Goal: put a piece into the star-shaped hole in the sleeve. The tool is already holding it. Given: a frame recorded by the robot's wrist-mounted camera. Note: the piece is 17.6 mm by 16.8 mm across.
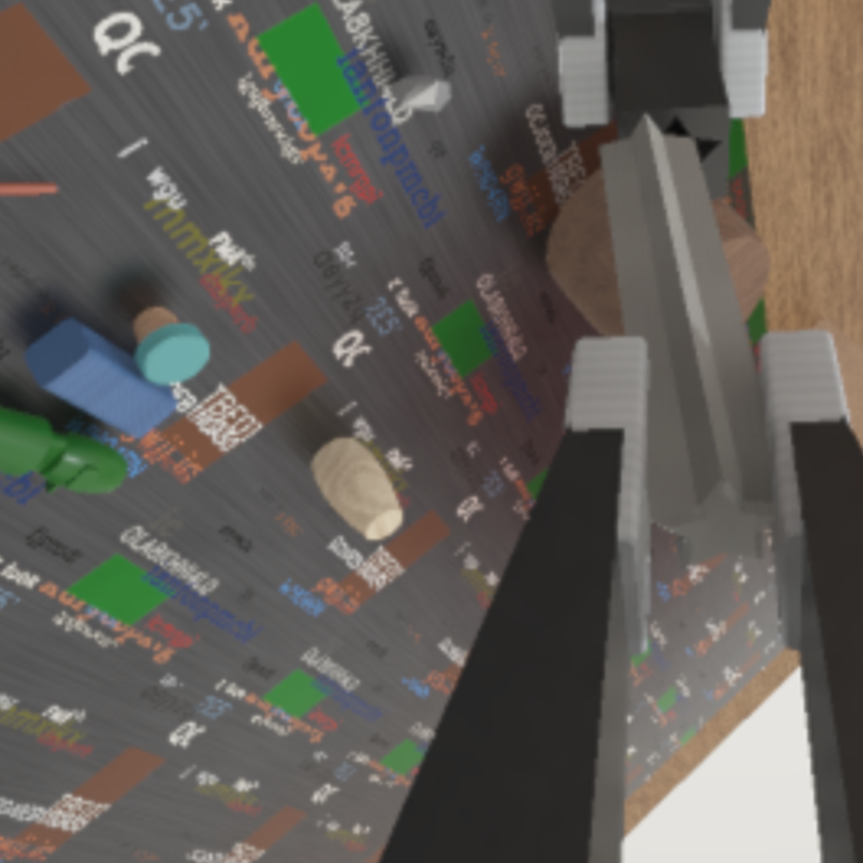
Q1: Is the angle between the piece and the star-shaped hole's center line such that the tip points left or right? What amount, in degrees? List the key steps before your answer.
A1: Tip at (646, 152)
50 mm back along its center line: (681, 326)
If it were straight, that would be at (671, 335)
The difference has a component of 11.3 px right
At about 6.57 px/mm, that's 11.3 / 6.57 = 1.7 mm
Its rear end leans asin(1.7 / 50) = 2° that way, so its tip points left
=> left, 2 deg
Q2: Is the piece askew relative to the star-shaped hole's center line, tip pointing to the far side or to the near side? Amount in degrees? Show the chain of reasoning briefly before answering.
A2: Tip at (646, 152)
50 mm back along its center line: (681, 326)
If it were straight, that would be at (671, 335)
The difference has a component of 7.4 px to the near side
At about 4.74 px/mm, that's 7.4 / 4.74 = 1.6 mm
Its rear end leans asin(1.6 / 50) = 2° that way, so its tip points to the far side
=> far side, 2 deg
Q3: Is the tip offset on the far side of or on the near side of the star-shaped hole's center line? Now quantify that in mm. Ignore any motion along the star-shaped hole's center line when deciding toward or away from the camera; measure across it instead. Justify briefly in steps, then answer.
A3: Tip at (646, 152), star-shaped hole at (676, 156)
Gap along the axis ≈ 3.8 mm
Pushed straight in, it lands at (645, 141)
Its miss has a component of 19.1 px to the near side
Scale that way ≈ 4.32 px/mm
Offset = 19.1 / 4.32 = 4.4 mm
=> near side, 4.4 mm
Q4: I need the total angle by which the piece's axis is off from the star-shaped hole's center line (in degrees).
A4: 3 deg
